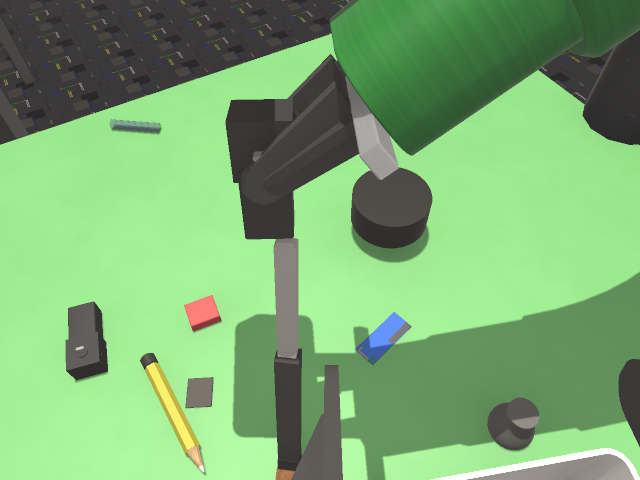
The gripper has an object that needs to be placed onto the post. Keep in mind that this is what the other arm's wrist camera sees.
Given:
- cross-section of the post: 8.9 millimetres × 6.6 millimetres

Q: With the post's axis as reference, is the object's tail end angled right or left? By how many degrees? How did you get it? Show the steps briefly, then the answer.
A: Leading end at [270, 226]
30 mm back along its center line: [264, 156]
If it were straight, that would be at [267, 154]
The difference has a component of 3.2 px left
At about 2.97 px/mm, that's 3.2 / 2.97 = 1.1 mm
Its tail end leans asin(1.1 / 30) = 2° that way, so its leading end points right
So: 2° left

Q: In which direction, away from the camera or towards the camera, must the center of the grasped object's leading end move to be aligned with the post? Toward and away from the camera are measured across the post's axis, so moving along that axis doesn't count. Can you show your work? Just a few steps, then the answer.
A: Leading end at [270, 226], post at [286, 240]
Gap along the axis ≈ 10.7 mm
Pushed straight on, it lands at [271, 249]
Its miss has a component of 8.7 px towards the camera
Scale that way ≈ 1.56 px/mm
Offset = 8.7 / 1.56 = 5.6 mm
So: away

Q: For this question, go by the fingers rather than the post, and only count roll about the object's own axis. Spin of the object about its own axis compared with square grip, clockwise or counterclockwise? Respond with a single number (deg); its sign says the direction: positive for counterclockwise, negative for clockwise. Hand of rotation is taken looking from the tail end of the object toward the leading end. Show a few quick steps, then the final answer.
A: Across its leading end, its midline runs from [246, 227] to [294, 226]
Square in the fingers, that would run from [246, 227] to [294, 226]
So it's rolled about 0°
So: 0

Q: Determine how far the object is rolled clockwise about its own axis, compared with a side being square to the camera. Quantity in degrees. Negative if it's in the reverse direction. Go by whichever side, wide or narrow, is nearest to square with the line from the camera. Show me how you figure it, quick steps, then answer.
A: Across its leading end, its midline runs from [246, 227] to [294, 226]
Square to the camera, that would run from [246, 228] to [294, 224]
So it's rolled about 6° clockwise
So: 6

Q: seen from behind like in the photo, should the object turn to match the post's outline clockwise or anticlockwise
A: clockwise

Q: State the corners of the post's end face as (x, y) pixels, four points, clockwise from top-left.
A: [279, 236], [294, 237], [292, 243], [277, 242]

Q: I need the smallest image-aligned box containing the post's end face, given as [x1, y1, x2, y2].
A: [277, 236, 294, 243]

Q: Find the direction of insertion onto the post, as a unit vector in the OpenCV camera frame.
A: [-0.03, 0.80, 0.60]

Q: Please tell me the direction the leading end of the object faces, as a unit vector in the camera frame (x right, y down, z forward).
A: [0.01, 0.78, 0.63]

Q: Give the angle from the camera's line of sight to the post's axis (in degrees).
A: 53

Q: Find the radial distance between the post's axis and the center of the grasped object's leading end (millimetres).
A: 8.0
